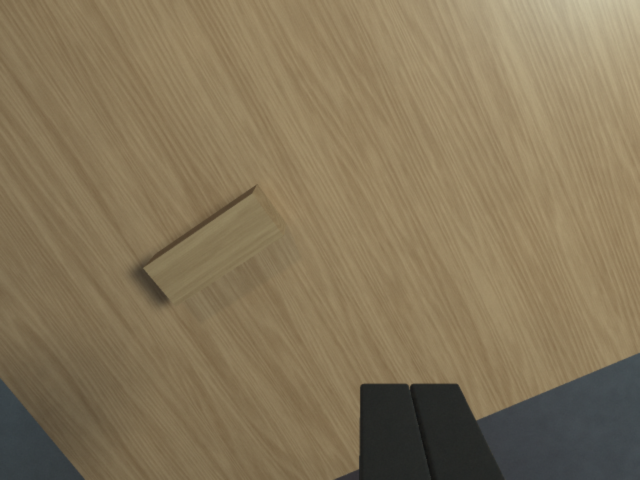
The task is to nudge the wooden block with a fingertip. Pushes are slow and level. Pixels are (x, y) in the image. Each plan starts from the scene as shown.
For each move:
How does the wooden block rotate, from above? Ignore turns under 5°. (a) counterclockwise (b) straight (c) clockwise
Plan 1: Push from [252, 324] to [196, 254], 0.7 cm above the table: c
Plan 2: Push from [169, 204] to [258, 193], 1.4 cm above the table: c
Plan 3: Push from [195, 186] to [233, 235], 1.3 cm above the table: c
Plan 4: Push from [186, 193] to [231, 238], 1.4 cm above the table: c
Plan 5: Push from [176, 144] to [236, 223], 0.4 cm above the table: c
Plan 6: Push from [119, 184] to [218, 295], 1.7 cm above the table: a
